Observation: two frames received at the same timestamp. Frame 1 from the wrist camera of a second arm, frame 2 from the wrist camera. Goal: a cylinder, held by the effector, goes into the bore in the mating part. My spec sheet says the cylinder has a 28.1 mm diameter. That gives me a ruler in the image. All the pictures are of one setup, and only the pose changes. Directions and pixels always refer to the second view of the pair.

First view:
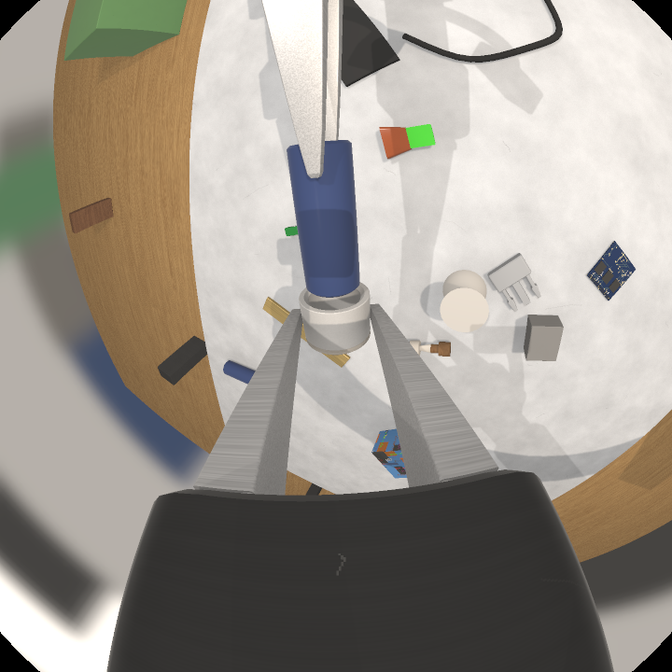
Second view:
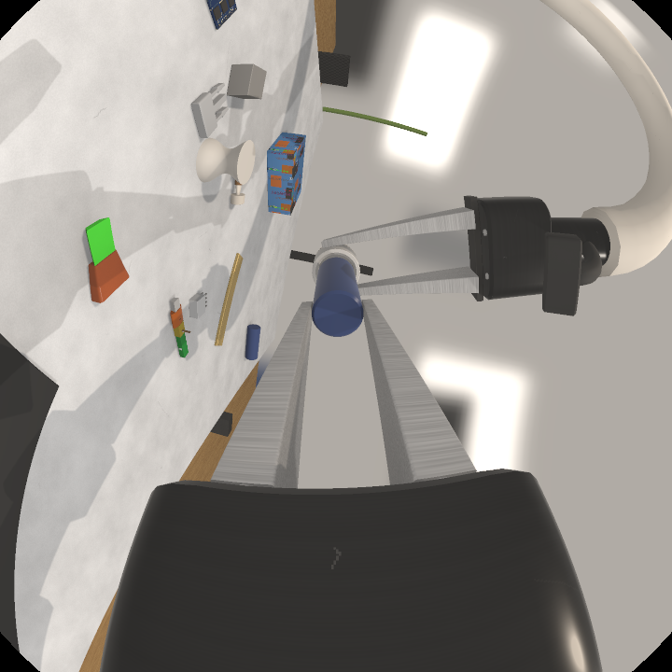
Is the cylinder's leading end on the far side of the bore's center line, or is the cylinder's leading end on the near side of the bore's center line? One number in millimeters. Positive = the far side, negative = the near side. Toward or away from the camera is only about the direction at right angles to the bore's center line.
0.0

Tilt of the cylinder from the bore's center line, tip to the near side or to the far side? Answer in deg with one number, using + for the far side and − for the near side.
0.0

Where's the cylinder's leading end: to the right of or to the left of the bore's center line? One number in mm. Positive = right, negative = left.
0.0
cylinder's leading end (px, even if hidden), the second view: (336, 274)
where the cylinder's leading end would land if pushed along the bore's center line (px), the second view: (336, 272)

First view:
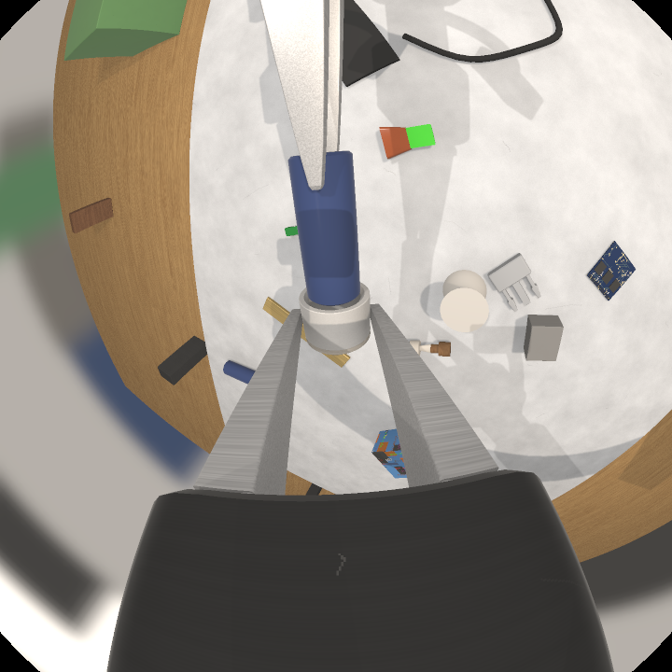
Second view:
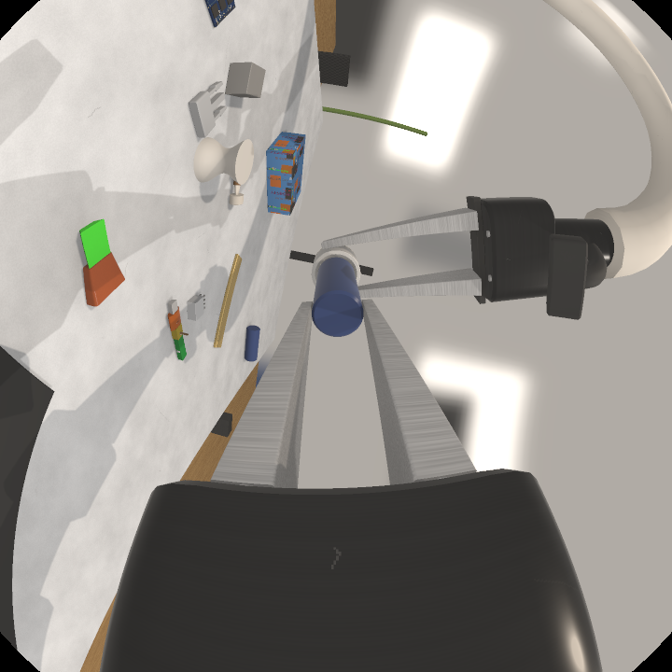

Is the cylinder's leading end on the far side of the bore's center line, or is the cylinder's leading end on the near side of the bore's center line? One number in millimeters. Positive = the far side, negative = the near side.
0.0

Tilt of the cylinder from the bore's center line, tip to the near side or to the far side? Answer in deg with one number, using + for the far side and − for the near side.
0.0

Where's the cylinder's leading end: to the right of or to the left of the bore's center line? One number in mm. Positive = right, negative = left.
0.0
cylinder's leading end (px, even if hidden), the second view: (336, 274)
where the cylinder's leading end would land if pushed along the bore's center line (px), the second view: (336, 274)

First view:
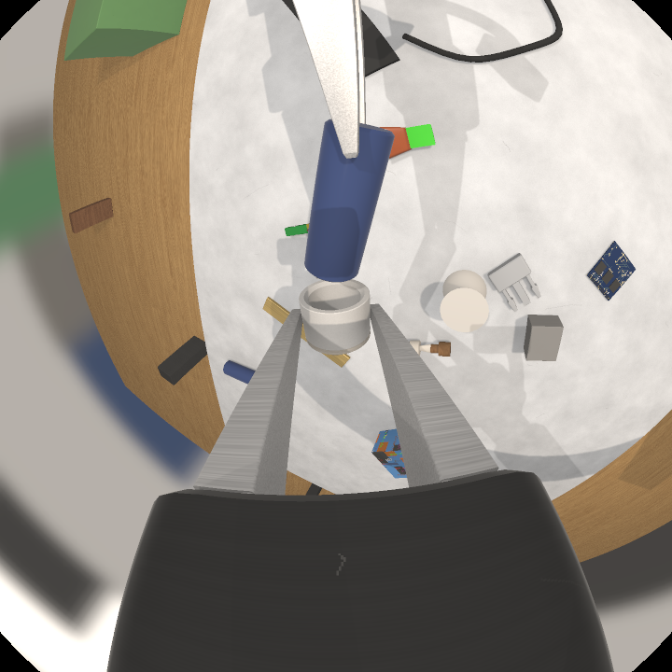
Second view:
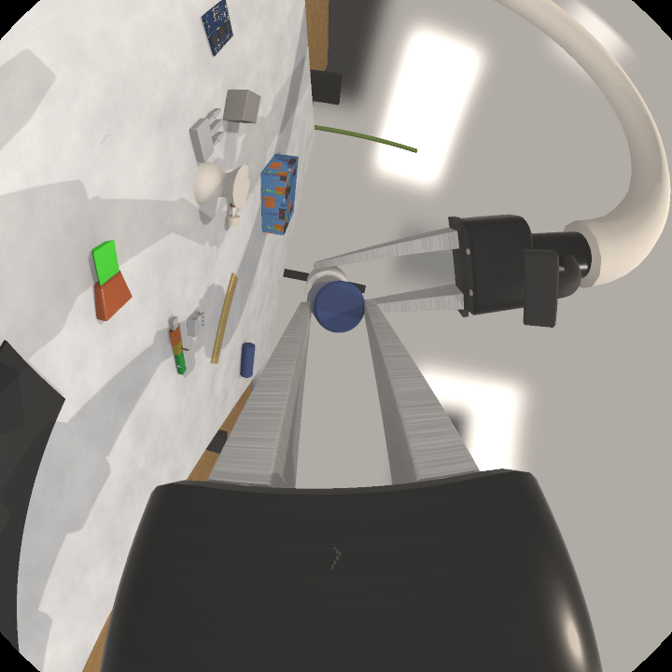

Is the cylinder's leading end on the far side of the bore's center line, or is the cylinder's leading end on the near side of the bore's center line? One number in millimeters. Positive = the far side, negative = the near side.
0.5

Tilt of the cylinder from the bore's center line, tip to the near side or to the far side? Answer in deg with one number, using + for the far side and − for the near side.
15.9

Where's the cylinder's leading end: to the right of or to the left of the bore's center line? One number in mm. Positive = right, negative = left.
-2.2
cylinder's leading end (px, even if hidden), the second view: (324, 299)
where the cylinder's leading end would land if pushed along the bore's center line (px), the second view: (324, 293)
